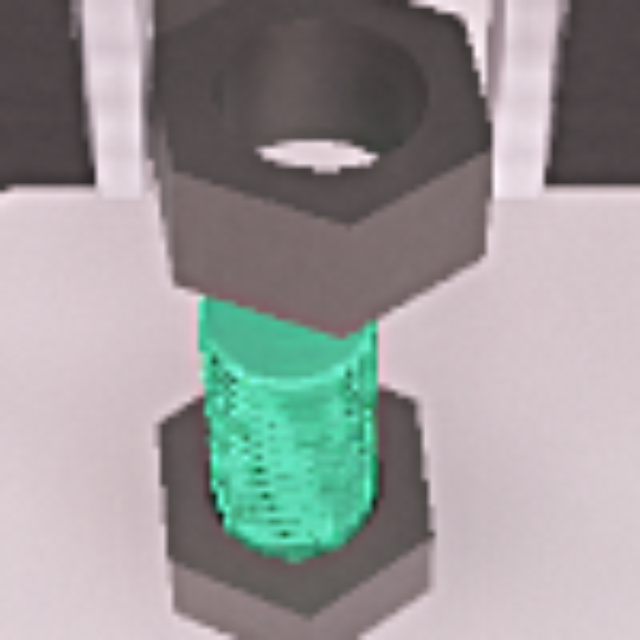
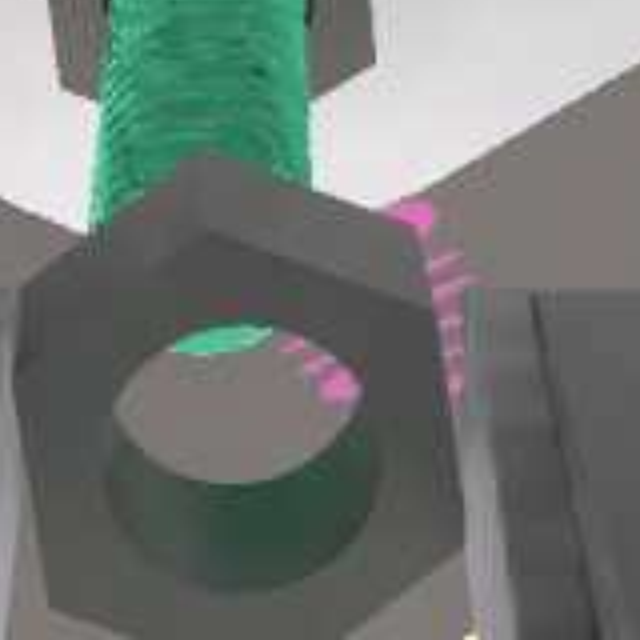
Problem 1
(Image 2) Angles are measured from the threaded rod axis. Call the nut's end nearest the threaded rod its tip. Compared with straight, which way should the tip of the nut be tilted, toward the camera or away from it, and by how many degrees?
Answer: Toward the camera, 13.5°
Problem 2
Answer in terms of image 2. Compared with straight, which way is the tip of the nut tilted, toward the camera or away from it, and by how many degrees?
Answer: Away from the camera, 13.5°
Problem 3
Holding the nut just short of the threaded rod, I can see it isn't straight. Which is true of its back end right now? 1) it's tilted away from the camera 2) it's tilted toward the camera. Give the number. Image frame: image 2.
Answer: 2
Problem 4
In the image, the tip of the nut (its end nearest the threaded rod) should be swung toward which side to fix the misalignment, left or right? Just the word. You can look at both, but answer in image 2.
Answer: right
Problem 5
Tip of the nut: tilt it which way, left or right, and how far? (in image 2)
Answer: 2.2° to the right
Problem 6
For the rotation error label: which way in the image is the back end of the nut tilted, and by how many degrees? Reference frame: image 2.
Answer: Right, 2.2°
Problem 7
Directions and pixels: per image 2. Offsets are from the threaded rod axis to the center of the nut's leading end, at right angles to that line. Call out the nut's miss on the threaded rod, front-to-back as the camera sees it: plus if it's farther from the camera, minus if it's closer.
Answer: -0.7 mm
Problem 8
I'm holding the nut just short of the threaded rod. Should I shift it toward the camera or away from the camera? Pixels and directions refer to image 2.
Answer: I should shift it away from the camera.
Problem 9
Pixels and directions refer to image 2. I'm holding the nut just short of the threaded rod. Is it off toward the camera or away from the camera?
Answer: It's off toward the camera.
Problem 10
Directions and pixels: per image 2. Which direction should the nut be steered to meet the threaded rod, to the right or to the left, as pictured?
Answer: It should be steered to the left.
